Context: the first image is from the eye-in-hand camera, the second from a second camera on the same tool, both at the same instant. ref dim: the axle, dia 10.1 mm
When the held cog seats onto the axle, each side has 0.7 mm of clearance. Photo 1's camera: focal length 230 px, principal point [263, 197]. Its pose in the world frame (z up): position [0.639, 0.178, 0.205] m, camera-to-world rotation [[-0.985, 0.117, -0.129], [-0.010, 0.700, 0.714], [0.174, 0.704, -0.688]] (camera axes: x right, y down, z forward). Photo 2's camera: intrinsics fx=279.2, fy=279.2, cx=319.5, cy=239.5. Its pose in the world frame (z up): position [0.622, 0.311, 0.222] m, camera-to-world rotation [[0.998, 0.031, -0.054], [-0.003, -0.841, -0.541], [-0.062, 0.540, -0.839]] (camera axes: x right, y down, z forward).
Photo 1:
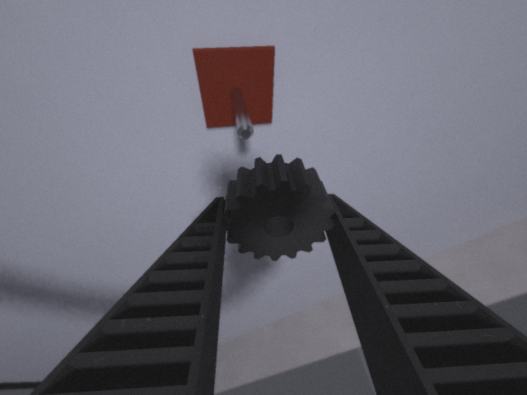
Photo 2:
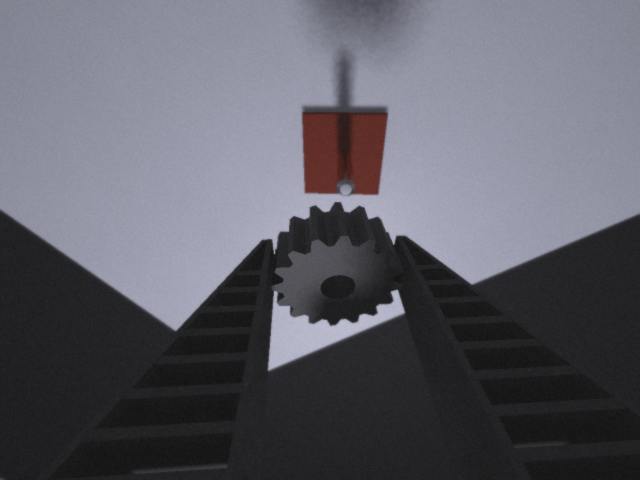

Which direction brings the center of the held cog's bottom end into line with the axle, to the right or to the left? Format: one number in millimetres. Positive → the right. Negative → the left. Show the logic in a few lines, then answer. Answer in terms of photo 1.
Leading end at [274, 197], axle at [246, 134]
Gap along the axis ≈ 57.2 mm
Pushed straight on, it lands at [255, 131]
Its miss has a component of 9.4 px to the right
Scale that way ≈ 1.64 px/mm
Offset = 9.4 / 1.64 = 5.7 mm
Final answer: -5.7
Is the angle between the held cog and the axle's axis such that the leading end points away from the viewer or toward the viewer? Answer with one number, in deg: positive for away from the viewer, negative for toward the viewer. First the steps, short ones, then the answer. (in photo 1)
Leading end at [274, 197]
10 mm back along its center line: [276, 213]
If it were straight, that would be at [279, 214]
The difference has a component of 2.0 px toward the viewer
At about 1.53 px/mm, that's 2.0 / 1.53 = 1.3 mm
Its rear end leans asin(1.3 / 10) = 7° that way, so its leading end points away from the viewer
Final answer: 7
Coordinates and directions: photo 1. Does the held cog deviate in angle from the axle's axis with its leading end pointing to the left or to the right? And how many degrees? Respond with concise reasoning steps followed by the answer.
Leading end at [274, 197]
10 mm back along its center line: [276, 213]
If it were straight, that would be at [279, 214]
The difference has a component of 2.3 px to the left
At about 2.45 px/mm, that's 2.3 / 2.45 = 0.9 mm
Its rear end leans asin(0.9 / 10) = 5° that way, so its leading end points to the right
Final answer: right, 5°
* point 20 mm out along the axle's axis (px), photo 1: [250, 152]
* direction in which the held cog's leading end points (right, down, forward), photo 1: [-0.06, -0.63, 0.77]
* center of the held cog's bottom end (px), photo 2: [332, 251]
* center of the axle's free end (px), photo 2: [345, 189]
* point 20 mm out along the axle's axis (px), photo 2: [346, 205]
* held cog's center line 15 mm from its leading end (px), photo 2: [337, 280]
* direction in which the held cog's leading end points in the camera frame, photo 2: [-0.06, -0.63, 0.77]
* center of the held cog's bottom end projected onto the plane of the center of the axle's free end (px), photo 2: [335, 191]
